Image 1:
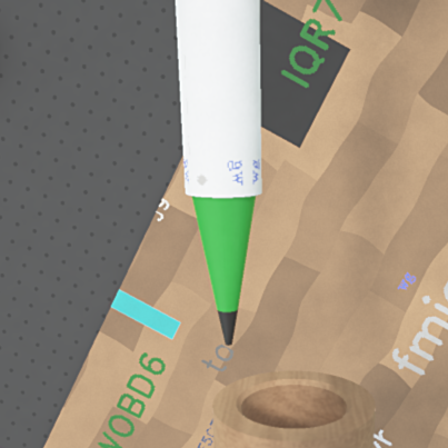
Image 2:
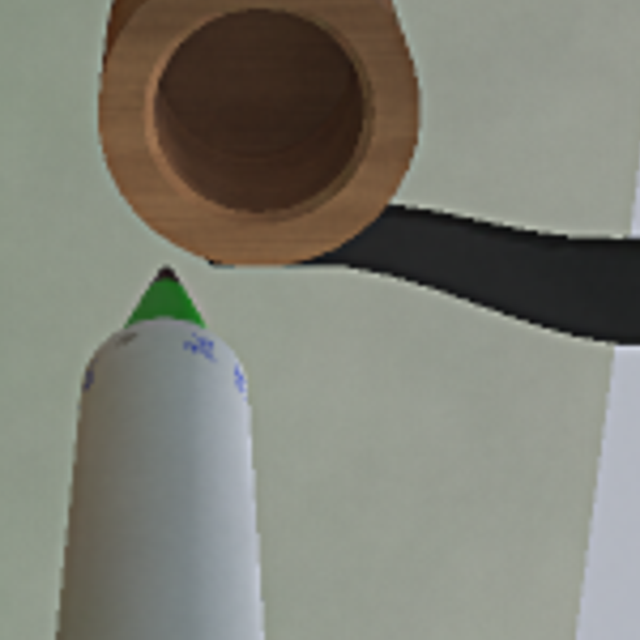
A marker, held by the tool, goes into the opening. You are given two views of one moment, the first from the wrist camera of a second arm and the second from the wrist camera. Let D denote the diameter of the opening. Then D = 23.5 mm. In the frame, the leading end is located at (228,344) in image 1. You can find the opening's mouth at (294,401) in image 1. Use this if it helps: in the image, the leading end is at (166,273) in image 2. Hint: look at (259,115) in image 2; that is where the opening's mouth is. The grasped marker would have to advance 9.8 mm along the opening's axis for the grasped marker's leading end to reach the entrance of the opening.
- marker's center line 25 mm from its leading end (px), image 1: (225,236)
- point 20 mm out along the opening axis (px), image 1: (294,315)
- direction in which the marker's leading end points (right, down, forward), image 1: [-0.01, 0.95, 0.32]
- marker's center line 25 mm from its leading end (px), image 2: (164,359)
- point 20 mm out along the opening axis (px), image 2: (265,170)
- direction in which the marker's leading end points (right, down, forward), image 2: [0.00, -0.39, 0.92]
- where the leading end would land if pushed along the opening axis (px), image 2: (166,243)
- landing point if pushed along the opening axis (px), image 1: (230,383)

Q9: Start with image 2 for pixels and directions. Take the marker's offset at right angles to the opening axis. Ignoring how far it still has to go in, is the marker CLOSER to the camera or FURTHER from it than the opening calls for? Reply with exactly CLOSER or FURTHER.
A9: FURTHER

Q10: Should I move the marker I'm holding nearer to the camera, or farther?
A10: I should move it nearer.

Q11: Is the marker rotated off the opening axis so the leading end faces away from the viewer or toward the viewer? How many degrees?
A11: 0 degrees

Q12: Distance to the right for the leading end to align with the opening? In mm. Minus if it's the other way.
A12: 10.9

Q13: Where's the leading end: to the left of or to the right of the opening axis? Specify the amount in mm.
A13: 10.9 mm left
